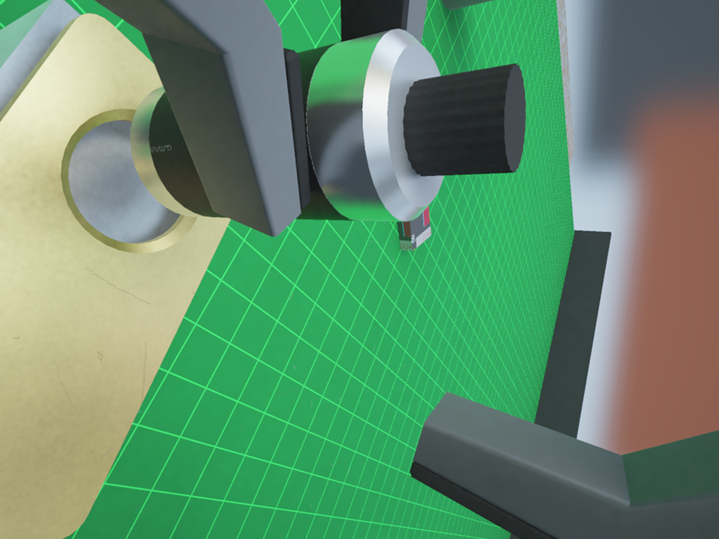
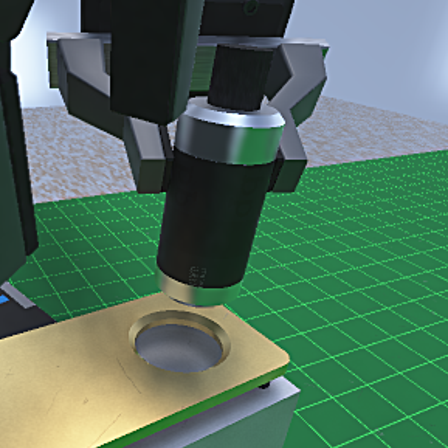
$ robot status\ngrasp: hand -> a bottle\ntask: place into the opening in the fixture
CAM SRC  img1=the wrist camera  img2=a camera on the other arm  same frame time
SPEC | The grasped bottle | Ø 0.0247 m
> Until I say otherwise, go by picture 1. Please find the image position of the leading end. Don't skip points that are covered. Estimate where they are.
(186, 153)
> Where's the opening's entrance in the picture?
(142, 183)
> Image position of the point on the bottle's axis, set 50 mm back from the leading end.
(423, 129)
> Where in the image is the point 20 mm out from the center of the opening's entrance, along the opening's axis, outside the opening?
(198, 183)
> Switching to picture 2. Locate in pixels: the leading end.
(195, 288)
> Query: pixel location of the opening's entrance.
(179, 338)
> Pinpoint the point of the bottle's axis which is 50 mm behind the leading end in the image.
(233, 104)
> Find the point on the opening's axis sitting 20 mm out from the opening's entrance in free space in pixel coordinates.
(186, 280)
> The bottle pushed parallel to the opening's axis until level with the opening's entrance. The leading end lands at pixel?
(189, 329)
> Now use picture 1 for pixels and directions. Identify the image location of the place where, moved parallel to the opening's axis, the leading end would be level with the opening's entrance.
(145, 156)
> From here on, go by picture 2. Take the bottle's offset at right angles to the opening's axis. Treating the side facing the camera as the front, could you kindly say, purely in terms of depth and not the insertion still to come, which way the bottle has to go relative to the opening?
Toward the front
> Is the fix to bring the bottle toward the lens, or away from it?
Toward the lens, 5.2 mm.
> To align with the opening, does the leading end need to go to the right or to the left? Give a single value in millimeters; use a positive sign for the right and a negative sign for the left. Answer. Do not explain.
-2.7
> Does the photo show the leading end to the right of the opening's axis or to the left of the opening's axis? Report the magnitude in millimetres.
Right, 2.7 mm
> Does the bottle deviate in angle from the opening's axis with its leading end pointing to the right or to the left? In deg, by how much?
Left, 3 degrees
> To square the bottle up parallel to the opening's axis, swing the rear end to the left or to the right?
Left
